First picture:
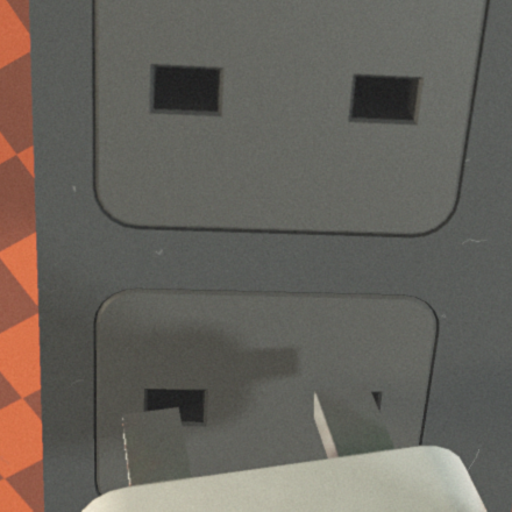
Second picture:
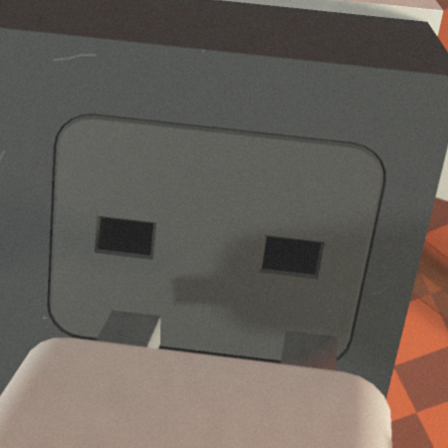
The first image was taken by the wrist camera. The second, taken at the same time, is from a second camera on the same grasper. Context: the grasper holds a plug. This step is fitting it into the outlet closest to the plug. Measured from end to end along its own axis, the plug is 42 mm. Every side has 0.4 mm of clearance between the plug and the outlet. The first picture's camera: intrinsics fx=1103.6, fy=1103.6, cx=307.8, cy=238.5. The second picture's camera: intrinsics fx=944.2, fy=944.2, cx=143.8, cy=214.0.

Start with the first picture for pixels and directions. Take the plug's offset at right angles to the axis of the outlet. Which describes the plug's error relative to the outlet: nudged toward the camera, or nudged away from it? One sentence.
It's nudged toward the camera.

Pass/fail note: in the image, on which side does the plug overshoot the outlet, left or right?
Left

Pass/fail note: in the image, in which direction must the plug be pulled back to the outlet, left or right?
Right

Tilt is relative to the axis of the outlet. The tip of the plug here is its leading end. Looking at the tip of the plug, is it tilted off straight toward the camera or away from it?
Toward

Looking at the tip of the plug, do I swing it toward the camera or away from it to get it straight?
Away

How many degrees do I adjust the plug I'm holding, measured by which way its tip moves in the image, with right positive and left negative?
6.7°

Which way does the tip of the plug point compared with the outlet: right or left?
Left

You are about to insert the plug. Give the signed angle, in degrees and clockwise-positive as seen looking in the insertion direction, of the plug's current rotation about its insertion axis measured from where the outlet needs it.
-4.5°

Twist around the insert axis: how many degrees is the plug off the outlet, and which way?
4.5°, counterclockwise
